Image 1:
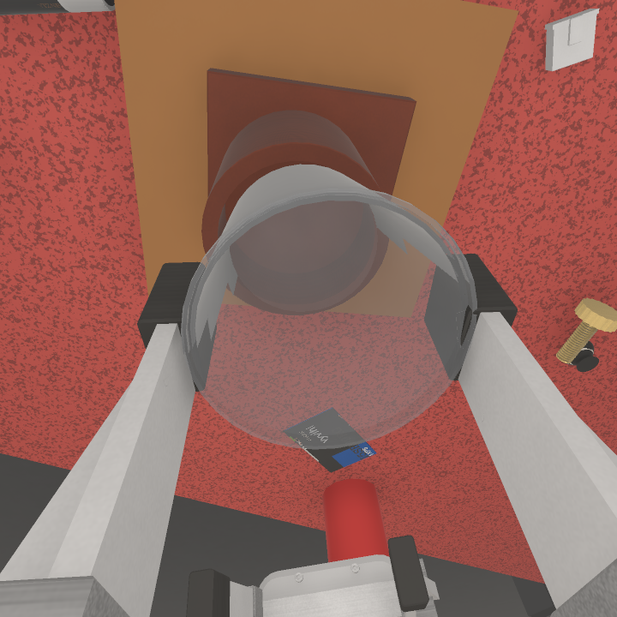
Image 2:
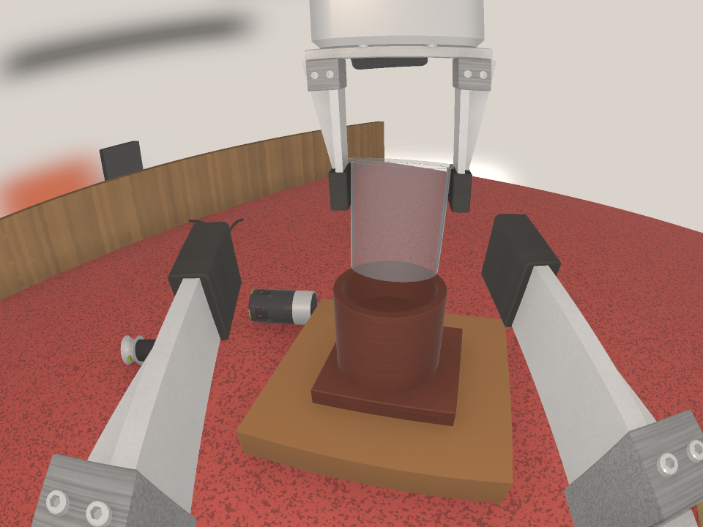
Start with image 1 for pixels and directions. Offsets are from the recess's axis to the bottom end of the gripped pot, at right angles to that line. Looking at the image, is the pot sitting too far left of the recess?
No

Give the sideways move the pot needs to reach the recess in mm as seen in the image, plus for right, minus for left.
-2.5 mm

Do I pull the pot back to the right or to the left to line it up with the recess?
left

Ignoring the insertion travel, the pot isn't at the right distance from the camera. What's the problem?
It's too close to the camera.

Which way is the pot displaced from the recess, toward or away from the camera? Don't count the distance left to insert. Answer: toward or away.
toward

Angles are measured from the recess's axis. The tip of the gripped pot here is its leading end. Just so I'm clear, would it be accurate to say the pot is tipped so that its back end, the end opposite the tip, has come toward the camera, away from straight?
Yes

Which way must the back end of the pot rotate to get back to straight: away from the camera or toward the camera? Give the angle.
Away from the camera, 9°

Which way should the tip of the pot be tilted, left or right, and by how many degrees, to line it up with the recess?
Right, 3 degrees

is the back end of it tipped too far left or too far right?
right
